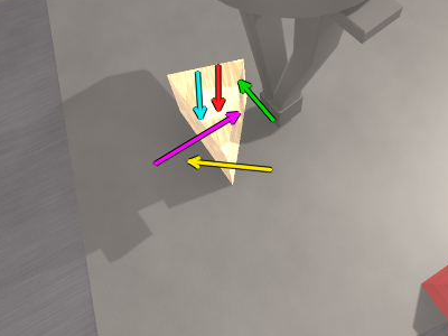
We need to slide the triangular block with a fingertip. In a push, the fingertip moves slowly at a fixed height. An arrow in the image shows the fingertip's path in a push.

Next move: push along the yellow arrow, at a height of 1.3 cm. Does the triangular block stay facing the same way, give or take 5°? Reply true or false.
false
